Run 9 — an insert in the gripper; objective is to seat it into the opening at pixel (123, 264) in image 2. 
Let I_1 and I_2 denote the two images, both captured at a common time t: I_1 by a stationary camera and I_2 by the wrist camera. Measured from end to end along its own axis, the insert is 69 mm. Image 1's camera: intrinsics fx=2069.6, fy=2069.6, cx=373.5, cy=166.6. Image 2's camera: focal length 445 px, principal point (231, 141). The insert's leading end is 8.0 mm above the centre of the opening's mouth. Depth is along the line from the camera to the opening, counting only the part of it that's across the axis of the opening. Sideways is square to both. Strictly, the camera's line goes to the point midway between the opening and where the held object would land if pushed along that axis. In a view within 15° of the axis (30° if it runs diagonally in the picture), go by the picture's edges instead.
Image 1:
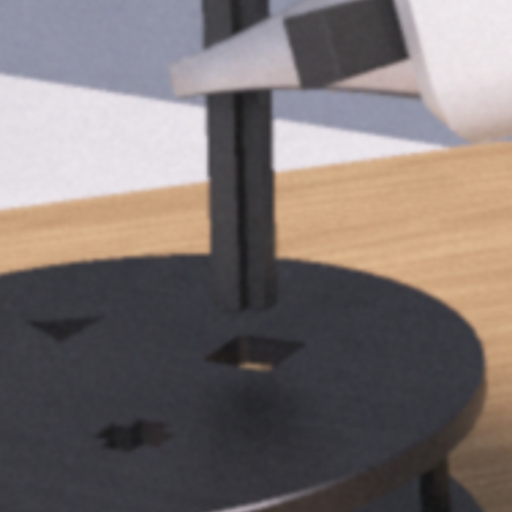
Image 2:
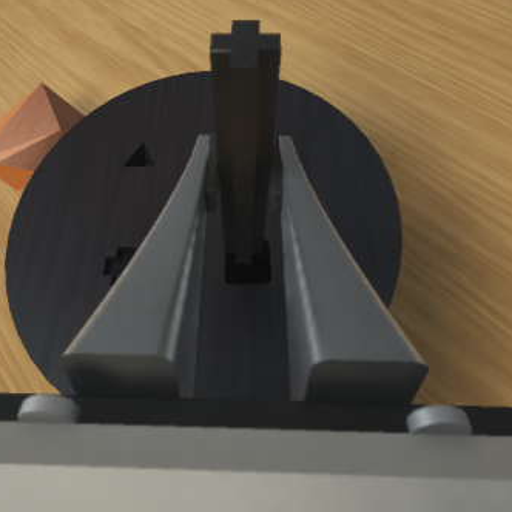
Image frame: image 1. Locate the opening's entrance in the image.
(135, 434)
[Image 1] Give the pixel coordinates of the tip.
(244, 304)
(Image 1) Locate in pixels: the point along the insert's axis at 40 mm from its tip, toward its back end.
(237, 53)
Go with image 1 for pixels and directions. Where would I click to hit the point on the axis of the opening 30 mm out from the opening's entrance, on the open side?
(117, 235)
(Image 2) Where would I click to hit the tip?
(243, 246)
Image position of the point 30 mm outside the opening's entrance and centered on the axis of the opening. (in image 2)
(86, 214)
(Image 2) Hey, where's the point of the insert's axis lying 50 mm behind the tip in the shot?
(244, 128)
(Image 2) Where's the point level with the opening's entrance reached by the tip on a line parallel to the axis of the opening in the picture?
(245, 258)
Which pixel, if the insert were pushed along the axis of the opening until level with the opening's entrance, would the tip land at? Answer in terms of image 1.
(248, 352)
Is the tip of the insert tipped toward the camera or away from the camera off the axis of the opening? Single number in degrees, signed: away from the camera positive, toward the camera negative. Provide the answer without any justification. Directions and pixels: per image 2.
2
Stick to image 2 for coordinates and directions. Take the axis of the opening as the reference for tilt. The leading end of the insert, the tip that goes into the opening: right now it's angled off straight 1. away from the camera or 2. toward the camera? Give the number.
1
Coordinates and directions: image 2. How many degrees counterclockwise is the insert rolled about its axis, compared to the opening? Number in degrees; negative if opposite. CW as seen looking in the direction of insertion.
-1
